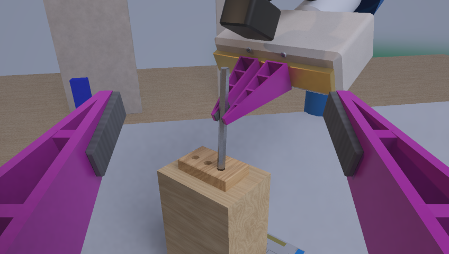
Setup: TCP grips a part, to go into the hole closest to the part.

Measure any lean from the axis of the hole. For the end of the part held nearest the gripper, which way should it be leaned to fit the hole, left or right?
left
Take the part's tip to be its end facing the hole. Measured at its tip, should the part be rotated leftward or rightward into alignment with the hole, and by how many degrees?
Rightward, 3°
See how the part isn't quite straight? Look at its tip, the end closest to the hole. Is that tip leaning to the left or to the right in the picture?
Left
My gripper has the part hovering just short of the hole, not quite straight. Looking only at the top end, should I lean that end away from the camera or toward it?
Toward the camera.
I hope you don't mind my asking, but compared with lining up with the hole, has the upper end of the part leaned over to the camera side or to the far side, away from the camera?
Far side
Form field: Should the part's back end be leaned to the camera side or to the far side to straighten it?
The back end should be leaned 2° to the camera side.
